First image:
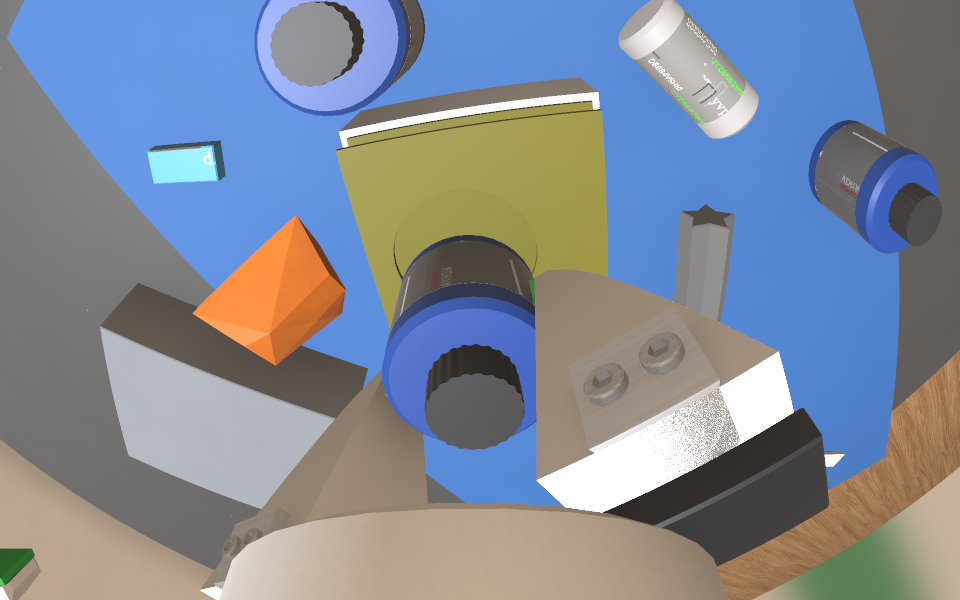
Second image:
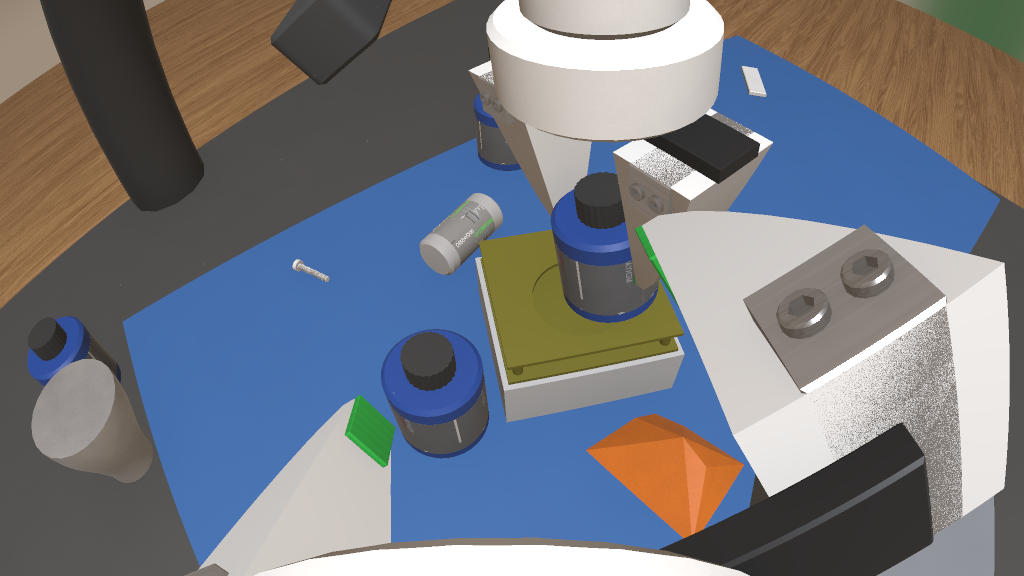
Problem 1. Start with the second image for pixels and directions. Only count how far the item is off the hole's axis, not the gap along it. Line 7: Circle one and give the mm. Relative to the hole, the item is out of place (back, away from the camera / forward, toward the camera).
Back, away from the camera, 4.2 mm

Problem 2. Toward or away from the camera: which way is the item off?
Away from the camera

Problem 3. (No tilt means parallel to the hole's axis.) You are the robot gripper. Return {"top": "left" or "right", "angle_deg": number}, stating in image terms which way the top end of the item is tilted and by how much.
{"top": "left", "angle_deg": 9}

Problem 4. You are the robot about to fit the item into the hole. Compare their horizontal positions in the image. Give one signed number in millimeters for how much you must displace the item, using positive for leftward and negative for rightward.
+13.7 mm

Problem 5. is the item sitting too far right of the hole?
yes
